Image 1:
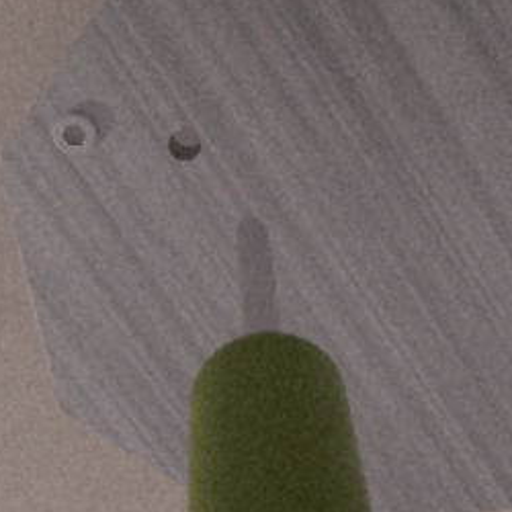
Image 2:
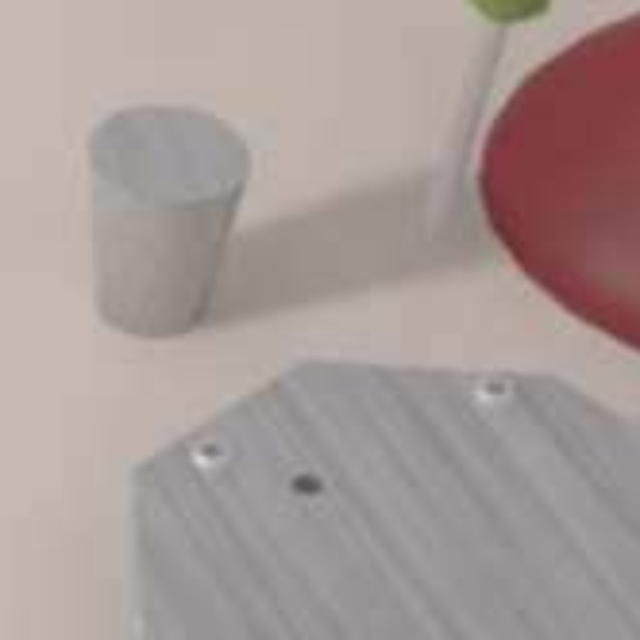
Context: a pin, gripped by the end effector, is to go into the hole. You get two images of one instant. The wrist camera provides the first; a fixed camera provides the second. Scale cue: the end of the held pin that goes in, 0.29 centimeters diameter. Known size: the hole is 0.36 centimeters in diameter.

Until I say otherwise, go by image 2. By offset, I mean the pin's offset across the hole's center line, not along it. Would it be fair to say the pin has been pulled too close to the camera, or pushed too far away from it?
pushed
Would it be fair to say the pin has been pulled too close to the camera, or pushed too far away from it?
pushed
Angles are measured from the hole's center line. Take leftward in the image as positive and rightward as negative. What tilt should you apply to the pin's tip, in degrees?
-4.6°
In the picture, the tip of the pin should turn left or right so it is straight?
right
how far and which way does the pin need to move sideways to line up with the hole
9 mm left
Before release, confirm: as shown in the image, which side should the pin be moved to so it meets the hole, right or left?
Left
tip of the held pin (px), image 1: x=249, y=216
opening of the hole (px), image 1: x=184, y=145
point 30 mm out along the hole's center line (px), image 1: x=154, y=247
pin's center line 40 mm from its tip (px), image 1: x=273, y=453
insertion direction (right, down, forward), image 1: [-0.02, -0.33, 0.94]
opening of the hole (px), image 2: x=307, y=484
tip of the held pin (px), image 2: x=431, y=235
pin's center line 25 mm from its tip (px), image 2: x=485, y=59
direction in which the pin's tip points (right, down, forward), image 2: [-0.10, 0.78, 0.62]
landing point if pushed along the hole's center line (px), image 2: x=385, y=468
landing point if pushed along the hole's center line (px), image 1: x=264, y=99
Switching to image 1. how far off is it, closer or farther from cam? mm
closer, 7 mm
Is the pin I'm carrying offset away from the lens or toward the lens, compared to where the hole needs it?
It's offset toward the lens.
